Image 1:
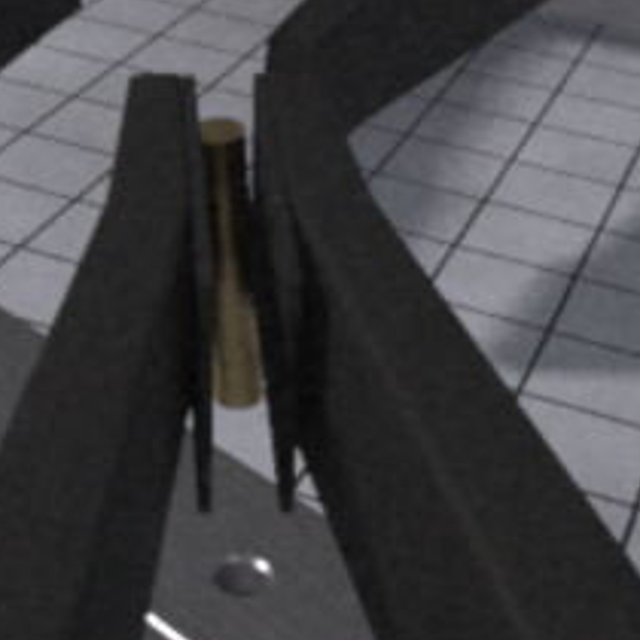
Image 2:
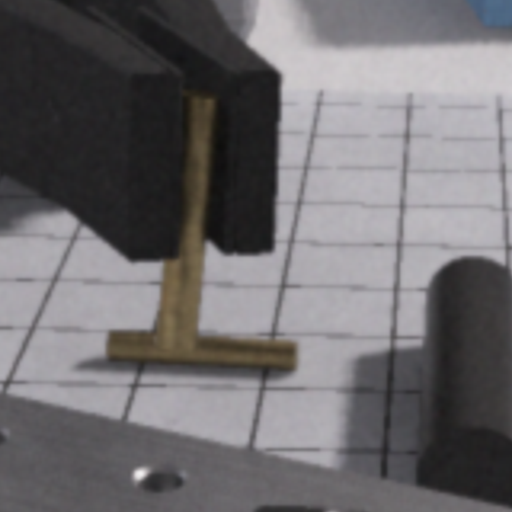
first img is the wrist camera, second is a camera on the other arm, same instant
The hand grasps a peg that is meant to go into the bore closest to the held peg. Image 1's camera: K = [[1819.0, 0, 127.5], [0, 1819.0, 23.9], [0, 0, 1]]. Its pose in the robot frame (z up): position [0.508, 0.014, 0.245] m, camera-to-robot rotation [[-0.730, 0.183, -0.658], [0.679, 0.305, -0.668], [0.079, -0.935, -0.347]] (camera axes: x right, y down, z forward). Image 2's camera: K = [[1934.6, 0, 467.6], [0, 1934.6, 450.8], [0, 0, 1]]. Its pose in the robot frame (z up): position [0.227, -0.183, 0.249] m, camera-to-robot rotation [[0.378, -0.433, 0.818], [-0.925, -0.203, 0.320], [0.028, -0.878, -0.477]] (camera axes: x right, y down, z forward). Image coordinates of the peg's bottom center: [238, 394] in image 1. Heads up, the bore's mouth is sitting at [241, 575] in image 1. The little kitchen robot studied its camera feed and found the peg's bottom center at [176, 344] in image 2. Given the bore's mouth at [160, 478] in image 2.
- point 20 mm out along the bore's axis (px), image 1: [263, 393]
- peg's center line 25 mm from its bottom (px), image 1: [220, 160]
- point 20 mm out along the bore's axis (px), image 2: [151, 322]
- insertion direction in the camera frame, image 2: [-0.03, 0.88, 0.48]
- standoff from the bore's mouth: 18 mm
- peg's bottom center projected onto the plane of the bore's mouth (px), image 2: [183, 485]
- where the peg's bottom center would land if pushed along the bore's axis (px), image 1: [219, 557]

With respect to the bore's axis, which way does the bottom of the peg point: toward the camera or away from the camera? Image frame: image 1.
away

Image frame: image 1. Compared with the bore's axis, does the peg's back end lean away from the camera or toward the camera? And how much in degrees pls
toward, 6 degrees

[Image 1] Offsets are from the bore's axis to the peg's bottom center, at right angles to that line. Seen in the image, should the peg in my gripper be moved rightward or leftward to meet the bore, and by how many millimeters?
Rightward, 2 mm

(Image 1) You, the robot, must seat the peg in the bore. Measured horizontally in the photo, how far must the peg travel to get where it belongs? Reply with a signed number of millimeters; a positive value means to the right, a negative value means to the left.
+2 mm

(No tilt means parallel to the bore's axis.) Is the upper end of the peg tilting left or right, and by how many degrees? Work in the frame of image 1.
Left, 9 degrees

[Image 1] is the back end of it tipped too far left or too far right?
left

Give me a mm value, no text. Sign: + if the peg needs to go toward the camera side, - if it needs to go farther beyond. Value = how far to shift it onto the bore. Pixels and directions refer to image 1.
2

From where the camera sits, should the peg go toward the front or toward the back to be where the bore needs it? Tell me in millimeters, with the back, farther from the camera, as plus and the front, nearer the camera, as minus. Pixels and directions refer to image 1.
-2 mm

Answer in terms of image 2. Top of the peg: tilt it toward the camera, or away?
Toward

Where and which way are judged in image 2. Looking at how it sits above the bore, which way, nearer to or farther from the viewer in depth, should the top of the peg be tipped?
Toward the viewer
